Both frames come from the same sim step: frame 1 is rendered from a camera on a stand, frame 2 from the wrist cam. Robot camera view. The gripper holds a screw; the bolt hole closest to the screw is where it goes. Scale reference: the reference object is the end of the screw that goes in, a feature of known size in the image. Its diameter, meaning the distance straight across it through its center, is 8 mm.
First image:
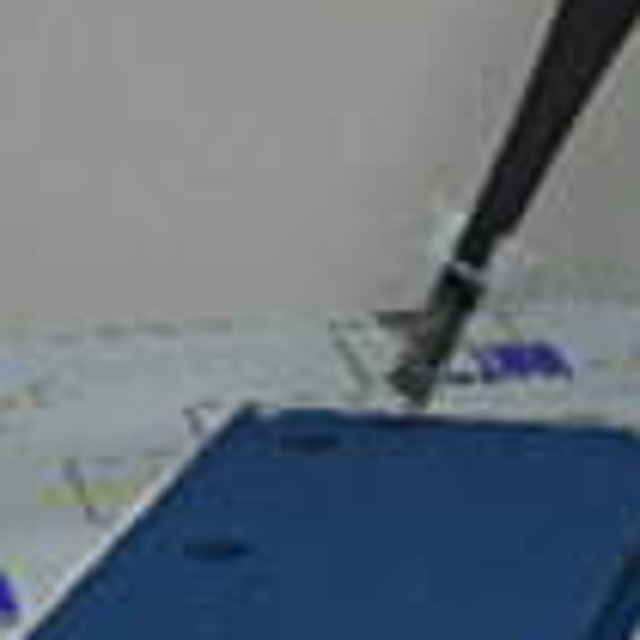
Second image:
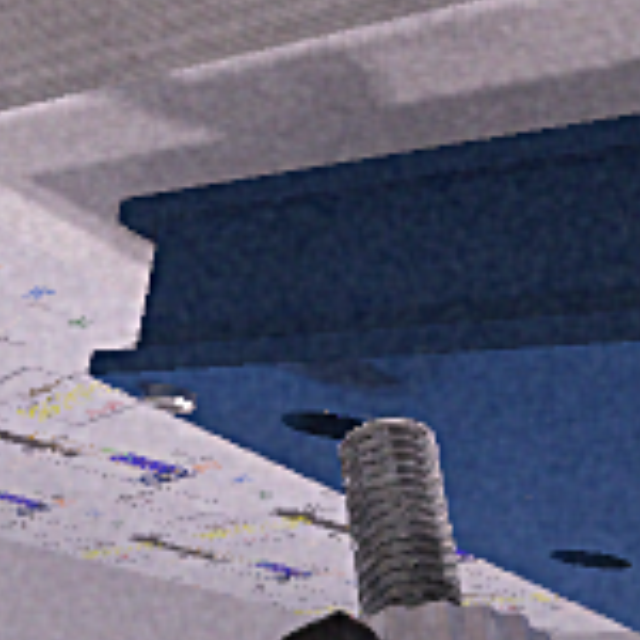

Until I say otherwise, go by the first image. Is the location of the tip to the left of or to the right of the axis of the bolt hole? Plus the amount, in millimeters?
14.2 mm right
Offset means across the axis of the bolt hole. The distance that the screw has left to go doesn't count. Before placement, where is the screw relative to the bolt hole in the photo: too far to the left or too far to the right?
It's too far to the right.
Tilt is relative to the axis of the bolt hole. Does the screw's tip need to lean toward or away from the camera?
It needs to lean away from the camera.
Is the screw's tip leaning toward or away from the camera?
It's leaning toward the camera.
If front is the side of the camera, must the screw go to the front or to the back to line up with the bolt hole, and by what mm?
To the front, 5.7 mm.
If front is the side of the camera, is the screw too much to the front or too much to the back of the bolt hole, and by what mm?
Too much to the back, 5.7 mm.
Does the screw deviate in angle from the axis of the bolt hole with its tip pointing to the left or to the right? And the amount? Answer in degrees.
27.3° left
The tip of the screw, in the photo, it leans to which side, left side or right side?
left
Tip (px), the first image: (403, 399)
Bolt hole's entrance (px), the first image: (309, 441)
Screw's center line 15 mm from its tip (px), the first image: (449, 307)
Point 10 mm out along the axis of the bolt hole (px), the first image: (308, 374)
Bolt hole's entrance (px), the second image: (329, 426)
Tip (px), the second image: (386, 444)
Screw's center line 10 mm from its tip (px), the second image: (402, 544)
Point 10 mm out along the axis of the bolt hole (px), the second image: (312, 532)
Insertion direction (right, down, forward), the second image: [0.19, -0.97, 0.18]
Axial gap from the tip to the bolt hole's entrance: 4.5 mm
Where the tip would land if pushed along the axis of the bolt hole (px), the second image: (394, 391)
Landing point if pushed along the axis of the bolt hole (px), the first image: (403, 429)
